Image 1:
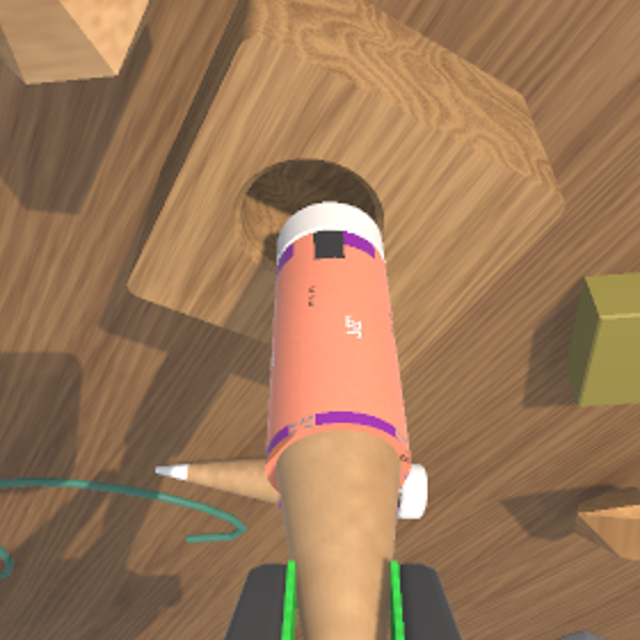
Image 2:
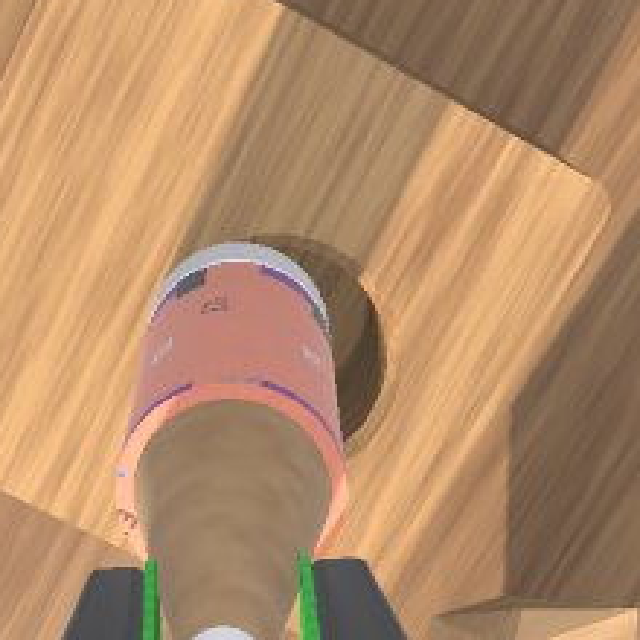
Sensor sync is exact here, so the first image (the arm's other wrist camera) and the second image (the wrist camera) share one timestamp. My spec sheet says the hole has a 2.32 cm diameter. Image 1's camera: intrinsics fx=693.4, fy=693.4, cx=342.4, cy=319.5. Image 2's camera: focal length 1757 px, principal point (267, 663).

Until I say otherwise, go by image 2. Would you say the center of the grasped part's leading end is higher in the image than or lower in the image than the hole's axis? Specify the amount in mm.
3.6 mm higher
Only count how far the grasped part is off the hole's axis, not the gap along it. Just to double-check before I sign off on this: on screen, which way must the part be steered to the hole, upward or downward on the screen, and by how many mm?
Downward, 3.6 mm
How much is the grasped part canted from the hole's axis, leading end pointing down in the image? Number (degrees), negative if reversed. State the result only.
-3
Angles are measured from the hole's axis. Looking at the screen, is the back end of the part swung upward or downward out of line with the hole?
downward
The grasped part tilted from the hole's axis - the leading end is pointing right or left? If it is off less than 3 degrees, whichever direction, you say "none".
none
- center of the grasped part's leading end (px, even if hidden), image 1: (329, 243)
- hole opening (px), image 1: (308, 224)
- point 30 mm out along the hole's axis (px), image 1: (303, 357)
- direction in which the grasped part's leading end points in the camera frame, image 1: [-0.04, -0.68, 0.74]
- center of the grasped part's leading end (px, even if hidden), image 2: (239, 329)
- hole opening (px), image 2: (276, 362)
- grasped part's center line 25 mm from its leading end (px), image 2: (235, 405)
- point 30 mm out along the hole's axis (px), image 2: (285, 441)
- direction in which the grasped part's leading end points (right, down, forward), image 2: [0.00, -0.44, 0.90]
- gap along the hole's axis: 0.7 mm
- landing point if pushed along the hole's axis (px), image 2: (239, 327)
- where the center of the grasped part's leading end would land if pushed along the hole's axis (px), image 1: (329, 241)
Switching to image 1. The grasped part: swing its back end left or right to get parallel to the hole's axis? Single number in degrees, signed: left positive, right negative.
+1
